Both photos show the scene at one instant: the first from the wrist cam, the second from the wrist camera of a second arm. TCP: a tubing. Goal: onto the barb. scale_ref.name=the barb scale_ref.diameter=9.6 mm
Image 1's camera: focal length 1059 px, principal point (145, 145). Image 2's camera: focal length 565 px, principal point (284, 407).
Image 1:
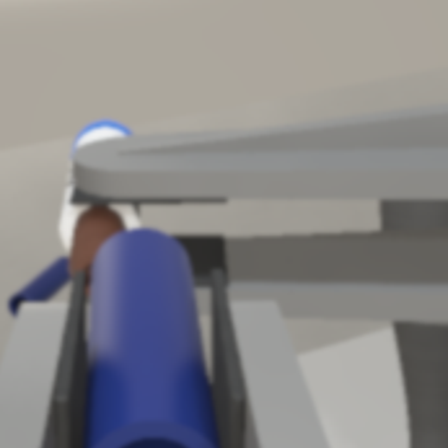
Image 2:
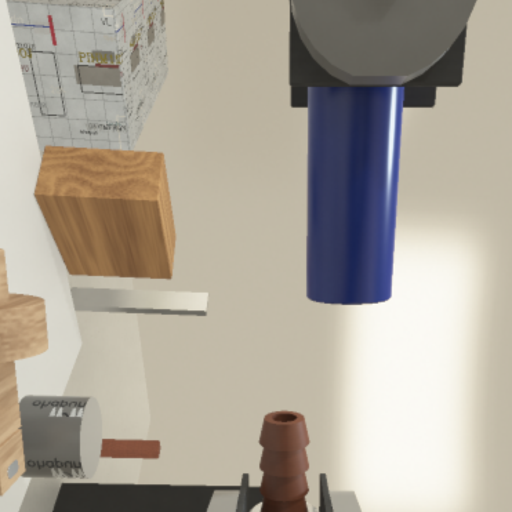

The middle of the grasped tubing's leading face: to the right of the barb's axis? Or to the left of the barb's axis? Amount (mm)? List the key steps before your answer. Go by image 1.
Leading end at (141, 273), barb at (96, 276)
Gap along the axis ≈ 23.1 mm
Pushed straight on, it lands at (140, 214)
Its miss has a component of 41.8 px to the right
Scale that way ≈ 6.28 px/mm
Offset = 41.8 / 6.28 = 6.7 mm
=> right, 6.7 mm

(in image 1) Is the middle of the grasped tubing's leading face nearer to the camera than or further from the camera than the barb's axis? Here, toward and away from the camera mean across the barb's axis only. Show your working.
Image 1: leading end at (141, 273), barb at (96, 276)
Image 2: leading end at (348, 298), barb at (284, 417)
Let g be the gap along the axis, d the offset away from image 1's camera, and s the offset to the right in image 1
s ≈ 6.7 mm
In image 1 it looks -0.9 mm out along the axis: 0.4 g + 0.91 d - 0.04 s = -0.9
In image 2 it looks 19.2 mm out along the axis: 0.94 g + 0.02 d - 0.34 s = 19.2
Solving: g = 23.1 mm, d = -10.8 mm
=> nearer

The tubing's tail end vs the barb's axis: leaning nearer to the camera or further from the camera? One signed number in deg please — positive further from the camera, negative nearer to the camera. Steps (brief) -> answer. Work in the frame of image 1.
Leading end at (141, 273)
30 mm back along its center line: (147, 383)
If it were straight, that would be at (144, 382)
The difference has a component of 0.9 px further from the camera
At about 8.14 px/mm, that's 0.9 / 8.14 = 0.1 mm
Its tail end leans asin(0.1 / 30) = 0° that way
=> 0

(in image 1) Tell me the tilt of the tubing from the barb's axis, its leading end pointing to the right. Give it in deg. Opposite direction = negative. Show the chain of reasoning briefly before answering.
Leading end at (141, 273)
30 mm back along its center line: (147, 383)
If it were straight, that would be at (144, 382)
The difference has a component of 3.7 px to the right
At about 9.1 px/mm, that's 3.7 / 9.1 = 0.4 mm
Its tail end leans asin(0.4 / 30) = 1° that way, so its leading end points to the left
=> -1

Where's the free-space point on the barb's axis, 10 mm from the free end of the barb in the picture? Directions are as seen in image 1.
(94, 302)

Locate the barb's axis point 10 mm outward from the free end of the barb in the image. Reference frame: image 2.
(284, 365)

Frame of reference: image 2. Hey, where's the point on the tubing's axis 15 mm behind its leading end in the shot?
(351, 198)

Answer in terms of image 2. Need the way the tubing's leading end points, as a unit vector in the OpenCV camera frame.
[0.00, 0.94, 0.34]

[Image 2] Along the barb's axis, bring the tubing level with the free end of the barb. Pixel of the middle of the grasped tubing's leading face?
(343, 432)

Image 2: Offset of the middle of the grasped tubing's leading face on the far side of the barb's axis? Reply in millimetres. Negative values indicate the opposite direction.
-6.8

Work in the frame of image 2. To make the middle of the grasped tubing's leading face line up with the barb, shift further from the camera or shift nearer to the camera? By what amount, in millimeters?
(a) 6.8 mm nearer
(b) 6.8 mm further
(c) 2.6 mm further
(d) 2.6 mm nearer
b
